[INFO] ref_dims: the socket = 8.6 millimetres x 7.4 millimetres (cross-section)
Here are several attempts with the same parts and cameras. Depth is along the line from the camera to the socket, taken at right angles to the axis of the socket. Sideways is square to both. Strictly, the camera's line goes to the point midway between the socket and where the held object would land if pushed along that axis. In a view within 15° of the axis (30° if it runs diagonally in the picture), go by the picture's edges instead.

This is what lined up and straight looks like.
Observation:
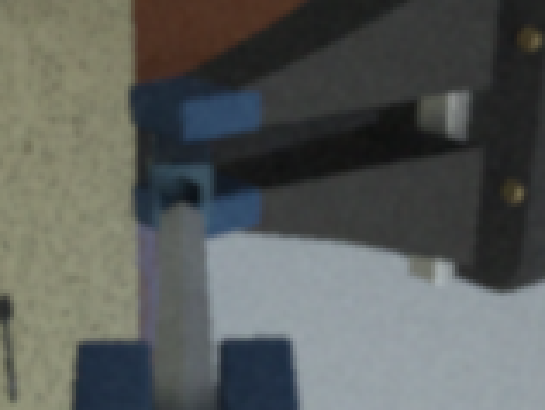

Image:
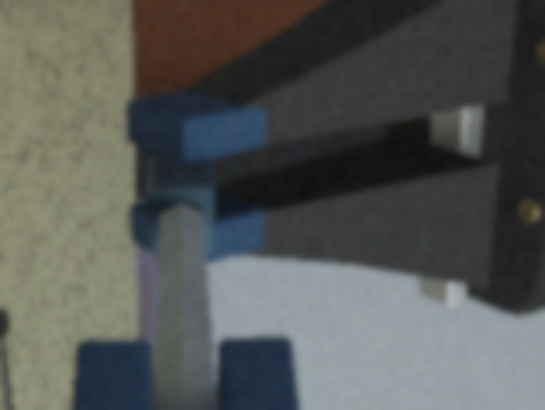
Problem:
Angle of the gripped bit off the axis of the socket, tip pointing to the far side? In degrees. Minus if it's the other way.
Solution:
0.0
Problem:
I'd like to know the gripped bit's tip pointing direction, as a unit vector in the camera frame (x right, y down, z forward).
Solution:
[0.00, -0.40, 0.91]
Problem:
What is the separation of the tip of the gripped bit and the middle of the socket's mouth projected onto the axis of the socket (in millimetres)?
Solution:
1.7 mm

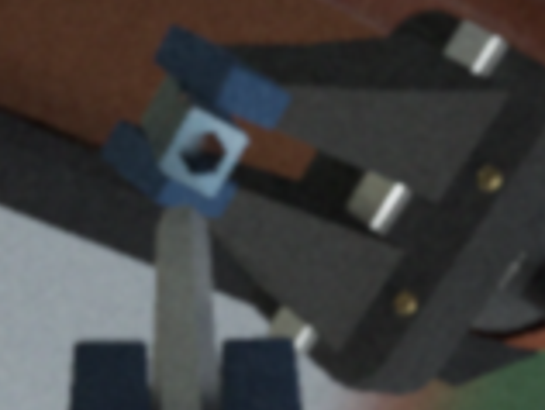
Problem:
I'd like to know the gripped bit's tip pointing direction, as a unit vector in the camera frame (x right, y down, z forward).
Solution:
[0.00, -0.40, 0.91]
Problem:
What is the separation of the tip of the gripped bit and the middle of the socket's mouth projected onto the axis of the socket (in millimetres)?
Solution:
6.4 mm

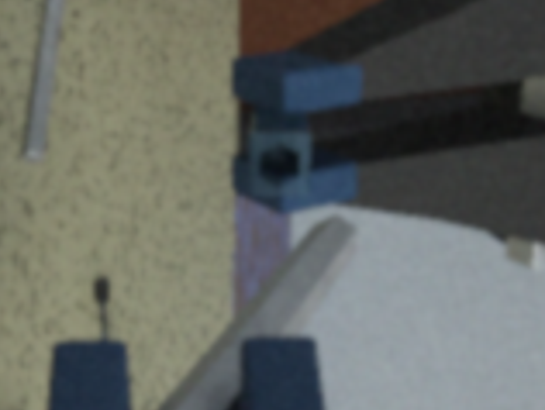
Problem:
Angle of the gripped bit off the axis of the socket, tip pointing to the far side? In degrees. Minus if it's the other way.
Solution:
2.0
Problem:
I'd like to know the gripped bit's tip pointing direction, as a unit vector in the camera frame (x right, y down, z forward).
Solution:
[0.37, -0.37, 0.85]
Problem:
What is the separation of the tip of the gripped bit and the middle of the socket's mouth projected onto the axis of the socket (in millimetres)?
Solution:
24.2 mm

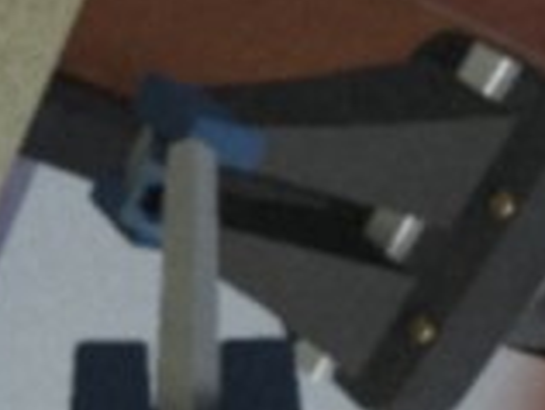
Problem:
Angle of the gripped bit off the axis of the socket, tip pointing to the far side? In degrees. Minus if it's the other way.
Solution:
-11.1
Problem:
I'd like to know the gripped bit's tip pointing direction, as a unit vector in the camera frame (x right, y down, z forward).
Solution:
[0.02, -0.57, 0.82]
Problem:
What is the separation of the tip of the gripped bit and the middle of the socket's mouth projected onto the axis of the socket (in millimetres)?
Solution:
9.2 mm

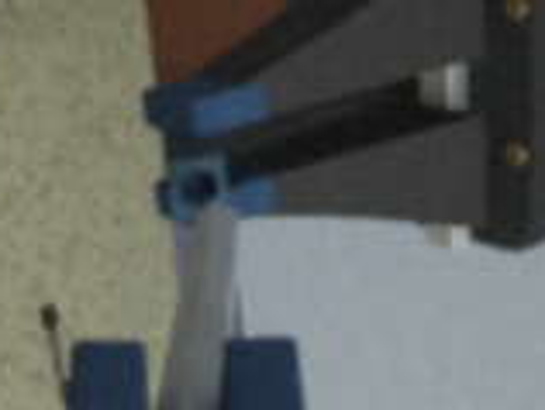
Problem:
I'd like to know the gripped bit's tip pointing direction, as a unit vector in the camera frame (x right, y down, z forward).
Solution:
[0.09, -0.41, 0.91]
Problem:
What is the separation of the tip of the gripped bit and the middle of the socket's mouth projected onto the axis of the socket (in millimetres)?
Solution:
29.6 mm

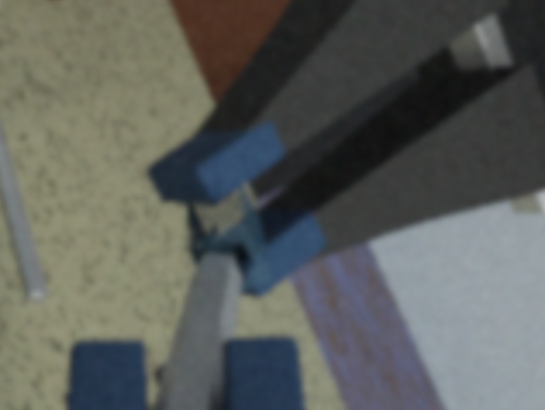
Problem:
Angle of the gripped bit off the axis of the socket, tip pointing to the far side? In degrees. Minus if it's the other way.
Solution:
8.7
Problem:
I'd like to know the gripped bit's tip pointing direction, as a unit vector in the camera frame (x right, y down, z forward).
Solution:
[0.09, -0.27, 0.96]
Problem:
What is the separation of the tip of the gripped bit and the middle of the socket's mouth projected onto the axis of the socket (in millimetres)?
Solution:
3.9 mm

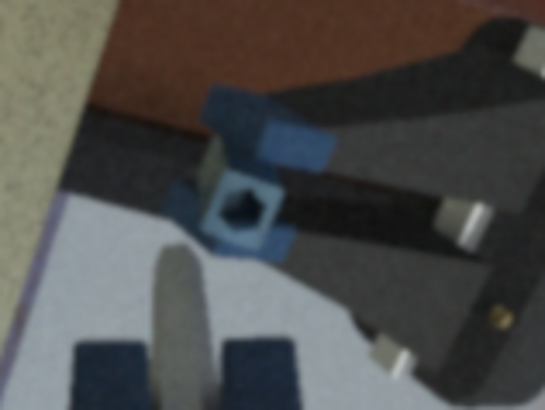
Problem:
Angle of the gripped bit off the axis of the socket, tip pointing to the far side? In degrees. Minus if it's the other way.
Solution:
5.2
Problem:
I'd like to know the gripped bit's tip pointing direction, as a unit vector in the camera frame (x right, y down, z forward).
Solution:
[-0.01, -0.30, 0.95]
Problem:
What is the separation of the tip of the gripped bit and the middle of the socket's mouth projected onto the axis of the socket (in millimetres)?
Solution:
9.7 mm
